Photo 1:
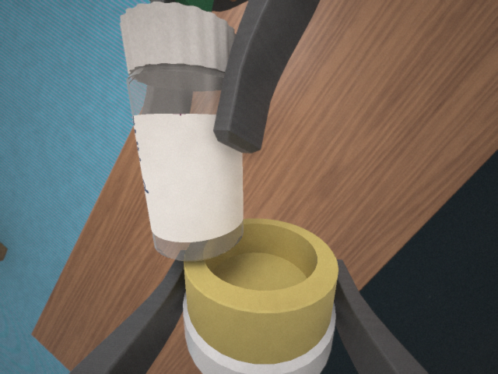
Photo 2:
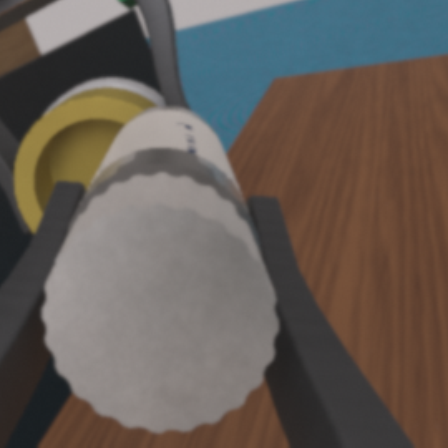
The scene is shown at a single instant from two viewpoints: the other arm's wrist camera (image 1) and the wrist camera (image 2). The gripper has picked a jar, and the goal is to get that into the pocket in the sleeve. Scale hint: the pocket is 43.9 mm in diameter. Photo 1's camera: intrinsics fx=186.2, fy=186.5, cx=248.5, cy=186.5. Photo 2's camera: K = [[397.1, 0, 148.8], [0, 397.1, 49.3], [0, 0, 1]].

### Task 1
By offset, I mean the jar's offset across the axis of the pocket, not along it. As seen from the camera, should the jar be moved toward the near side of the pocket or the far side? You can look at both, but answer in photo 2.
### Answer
far
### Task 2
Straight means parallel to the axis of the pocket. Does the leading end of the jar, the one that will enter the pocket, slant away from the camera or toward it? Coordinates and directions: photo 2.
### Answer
away
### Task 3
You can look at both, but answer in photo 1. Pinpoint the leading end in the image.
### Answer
(201, 236)
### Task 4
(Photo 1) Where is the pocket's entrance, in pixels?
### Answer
(259, 247)
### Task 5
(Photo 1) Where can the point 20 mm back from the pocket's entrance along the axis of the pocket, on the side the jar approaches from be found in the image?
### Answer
(261, 199)
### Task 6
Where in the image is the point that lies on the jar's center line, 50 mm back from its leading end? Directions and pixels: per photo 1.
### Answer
(190, 105)
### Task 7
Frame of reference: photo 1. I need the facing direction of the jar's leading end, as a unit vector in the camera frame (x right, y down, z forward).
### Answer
[0.01, 0.96, 0.28]
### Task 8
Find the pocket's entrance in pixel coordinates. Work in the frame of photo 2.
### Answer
(99, 184)
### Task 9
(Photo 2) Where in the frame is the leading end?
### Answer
(167, 159)
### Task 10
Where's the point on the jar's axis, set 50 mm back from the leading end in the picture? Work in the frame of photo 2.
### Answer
(162, 244)
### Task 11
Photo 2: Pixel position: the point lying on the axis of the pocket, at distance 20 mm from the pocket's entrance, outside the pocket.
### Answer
(85, 215)
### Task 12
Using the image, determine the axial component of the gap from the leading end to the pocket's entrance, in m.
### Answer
0.0025 m
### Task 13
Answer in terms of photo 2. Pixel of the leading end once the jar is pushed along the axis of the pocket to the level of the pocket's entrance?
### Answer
(167, 156)
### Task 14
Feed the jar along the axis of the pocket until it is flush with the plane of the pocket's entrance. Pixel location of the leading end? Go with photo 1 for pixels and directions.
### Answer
(201, 242)
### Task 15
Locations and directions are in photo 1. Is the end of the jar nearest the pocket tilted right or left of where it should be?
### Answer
right
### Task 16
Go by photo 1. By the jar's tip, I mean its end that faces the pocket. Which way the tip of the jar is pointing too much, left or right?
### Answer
It points too much to the right.
